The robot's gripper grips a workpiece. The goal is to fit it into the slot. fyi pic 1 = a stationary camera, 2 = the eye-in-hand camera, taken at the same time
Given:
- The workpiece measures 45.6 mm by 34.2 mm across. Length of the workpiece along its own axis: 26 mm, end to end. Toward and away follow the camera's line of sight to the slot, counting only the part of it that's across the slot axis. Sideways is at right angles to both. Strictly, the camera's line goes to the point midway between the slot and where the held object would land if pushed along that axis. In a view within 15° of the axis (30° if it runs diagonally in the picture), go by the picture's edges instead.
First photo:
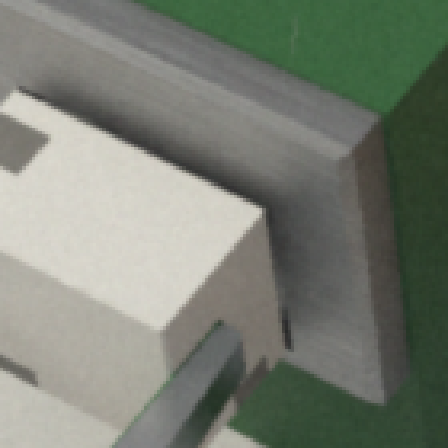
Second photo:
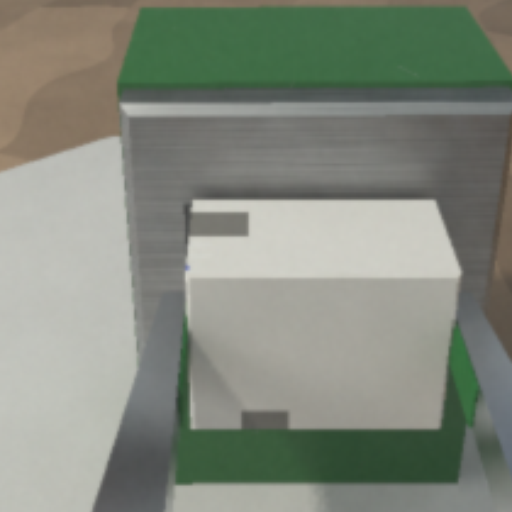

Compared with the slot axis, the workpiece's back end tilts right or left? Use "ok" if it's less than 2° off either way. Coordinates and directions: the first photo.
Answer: ok
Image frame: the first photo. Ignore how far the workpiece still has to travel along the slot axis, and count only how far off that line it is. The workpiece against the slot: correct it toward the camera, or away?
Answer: away
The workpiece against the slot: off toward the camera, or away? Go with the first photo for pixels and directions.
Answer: toward the camera
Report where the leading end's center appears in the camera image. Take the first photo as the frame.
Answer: (153, 220)
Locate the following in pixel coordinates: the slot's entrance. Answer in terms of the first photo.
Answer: (157, 219)
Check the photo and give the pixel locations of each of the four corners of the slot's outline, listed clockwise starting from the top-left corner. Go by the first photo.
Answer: (17, 84), (271, 206), (293, 352), (51, 231)
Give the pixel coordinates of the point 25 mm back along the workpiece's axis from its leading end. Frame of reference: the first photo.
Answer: (53, 333)
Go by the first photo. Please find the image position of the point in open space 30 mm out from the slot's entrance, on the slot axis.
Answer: (37, 355)
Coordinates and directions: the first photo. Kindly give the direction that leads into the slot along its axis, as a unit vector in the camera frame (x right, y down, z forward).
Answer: [0.55, -0.67, 0.50]
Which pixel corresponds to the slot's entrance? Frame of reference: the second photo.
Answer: (303, 280)
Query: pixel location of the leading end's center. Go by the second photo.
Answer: (310, 274)
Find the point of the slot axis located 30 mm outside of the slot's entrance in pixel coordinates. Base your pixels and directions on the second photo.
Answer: (313, 377)
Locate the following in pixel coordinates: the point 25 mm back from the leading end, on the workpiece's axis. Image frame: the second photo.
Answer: (319, 354)
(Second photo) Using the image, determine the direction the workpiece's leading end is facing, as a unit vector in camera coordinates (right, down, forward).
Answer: [0.00, -0.48, 0.88]
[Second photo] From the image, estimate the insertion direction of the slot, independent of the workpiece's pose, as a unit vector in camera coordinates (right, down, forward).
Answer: [0.00, -0.48, 0.88]
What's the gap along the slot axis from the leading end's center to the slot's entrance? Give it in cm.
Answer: 0.20 cm
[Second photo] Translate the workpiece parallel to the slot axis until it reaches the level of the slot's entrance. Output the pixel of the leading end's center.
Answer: (309, 268)
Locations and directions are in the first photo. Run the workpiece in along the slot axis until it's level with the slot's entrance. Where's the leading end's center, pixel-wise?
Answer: (161, 211)
